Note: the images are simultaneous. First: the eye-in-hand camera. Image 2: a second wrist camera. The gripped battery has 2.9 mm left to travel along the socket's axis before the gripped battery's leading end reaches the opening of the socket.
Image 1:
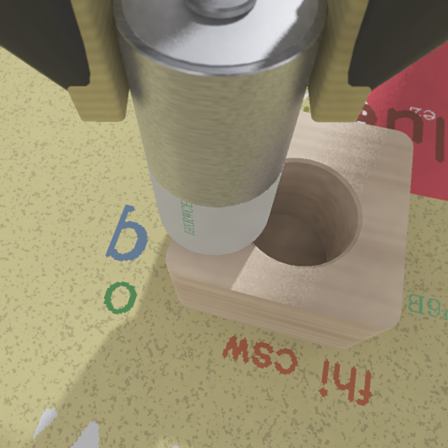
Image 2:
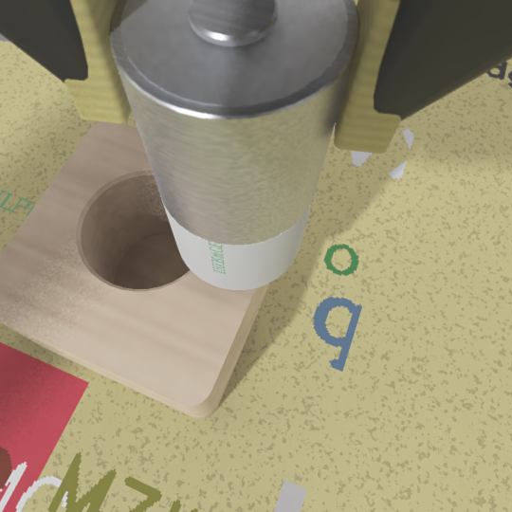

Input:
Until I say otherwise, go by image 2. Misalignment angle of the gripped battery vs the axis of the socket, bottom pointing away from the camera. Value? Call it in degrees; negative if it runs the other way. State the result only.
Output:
1.2

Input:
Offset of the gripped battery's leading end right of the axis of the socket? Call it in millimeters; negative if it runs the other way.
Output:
19.4

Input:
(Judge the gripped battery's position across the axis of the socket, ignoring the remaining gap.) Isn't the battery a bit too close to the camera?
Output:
Yes

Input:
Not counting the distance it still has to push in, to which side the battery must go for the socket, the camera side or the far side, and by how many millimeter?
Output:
To the far side, 6.8 mm.

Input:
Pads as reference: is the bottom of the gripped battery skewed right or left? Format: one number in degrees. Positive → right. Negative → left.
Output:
1.0

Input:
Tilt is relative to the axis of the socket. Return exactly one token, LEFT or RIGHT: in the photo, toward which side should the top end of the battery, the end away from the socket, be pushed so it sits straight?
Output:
RIGHT

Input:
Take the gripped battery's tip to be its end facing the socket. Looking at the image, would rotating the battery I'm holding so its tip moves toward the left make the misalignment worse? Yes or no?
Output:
No
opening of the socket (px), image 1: (299, 209)
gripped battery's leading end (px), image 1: (214, 204)
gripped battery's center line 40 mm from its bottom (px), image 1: (218, 64)
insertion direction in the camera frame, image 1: [0.01, 0.42, 0.91]
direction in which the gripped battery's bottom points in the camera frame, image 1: [-0.01, 0.44, 0.90]
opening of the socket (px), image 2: (144, 226)
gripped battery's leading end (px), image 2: (238, 231)
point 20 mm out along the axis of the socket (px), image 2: (124, 172)
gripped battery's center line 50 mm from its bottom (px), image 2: (233, 16)
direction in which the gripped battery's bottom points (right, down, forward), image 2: [0.03, 0.39, 0.92]
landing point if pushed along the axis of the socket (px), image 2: (238, 238)
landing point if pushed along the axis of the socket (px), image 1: (214, 210)

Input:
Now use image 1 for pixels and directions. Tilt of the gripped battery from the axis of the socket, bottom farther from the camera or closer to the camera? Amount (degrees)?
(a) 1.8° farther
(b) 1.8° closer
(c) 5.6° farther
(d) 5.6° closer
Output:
b

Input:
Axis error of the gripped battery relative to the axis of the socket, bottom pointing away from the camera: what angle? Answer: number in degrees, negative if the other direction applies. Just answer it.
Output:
-1.8

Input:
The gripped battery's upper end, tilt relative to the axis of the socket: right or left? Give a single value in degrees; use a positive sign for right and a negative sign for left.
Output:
0.6
